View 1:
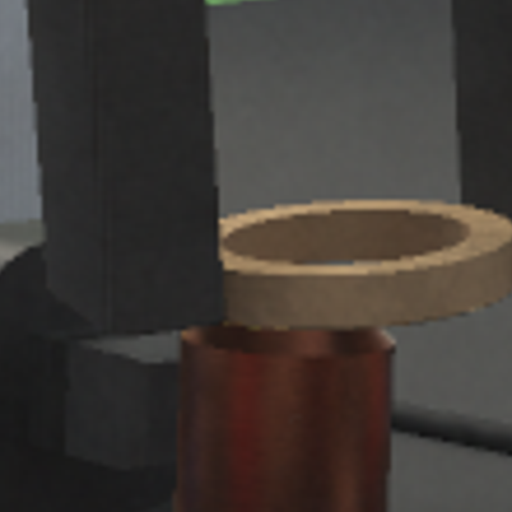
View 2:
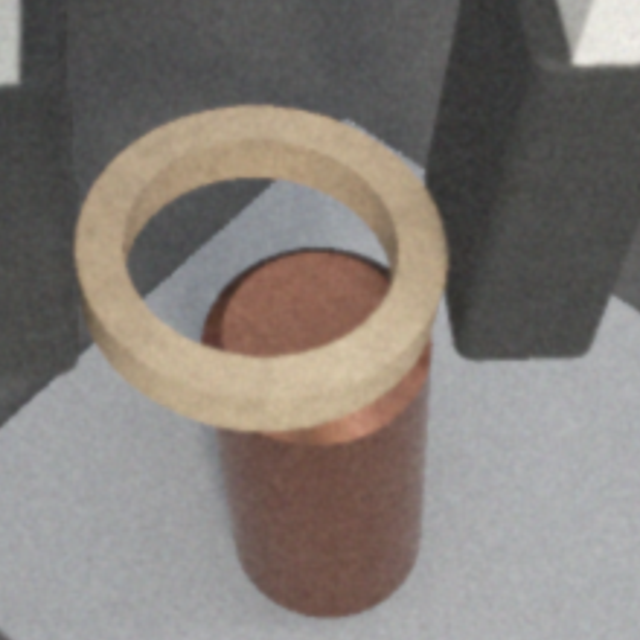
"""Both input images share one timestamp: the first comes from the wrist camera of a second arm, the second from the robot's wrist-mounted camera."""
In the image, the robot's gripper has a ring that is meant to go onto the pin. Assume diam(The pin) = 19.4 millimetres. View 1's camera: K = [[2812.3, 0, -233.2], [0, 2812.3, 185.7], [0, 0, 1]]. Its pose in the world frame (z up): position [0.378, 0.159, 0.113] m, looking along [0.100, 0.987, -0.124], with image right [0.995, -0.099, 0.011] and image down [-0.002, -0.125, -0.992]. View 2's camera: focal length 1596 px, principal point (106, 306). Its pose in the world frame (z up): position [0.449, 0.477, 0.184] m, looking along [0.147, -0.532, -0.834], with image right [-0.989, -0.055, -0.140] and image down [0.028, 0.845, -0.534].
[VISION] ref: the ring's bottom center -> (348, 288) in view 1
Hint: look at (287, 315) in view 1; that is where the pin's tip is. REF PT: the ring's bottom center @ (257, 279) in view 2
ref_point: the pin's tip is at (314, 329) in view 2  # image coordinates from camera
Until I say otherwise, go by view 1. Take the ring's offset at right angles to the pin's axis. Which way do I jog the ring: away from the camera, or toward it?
away

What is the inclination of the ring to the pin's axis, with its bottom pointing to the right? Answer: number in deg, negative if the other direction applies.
5

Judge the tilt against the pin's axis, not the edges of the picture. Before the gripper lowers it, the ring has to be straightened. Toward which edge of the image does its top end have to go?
Right

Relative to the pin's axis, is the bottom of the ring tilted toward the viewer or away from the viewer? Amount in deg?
5° away

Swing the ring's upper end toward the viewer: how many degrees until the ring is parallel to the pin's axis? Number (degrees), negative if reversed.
-5

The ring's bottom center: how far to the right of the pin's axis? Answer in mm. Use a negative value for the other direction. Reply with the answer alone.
5
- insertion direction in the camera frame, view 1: [-0.01, 0.99, 0.12]
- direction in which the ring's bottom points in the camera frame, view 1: [0.09, 0.98, 0.19]
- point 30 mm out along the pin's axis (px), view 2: (300, 97)
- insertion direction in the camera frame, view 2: [0.14, 0.53, 0.83]
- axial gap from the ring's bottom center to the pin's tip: 3 mm
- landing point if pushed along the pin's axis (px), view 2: (259, 298)
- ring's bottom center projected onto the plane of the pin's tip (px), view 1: (347, 321)

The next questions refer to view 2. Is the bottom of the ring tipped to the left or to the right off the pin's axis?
left
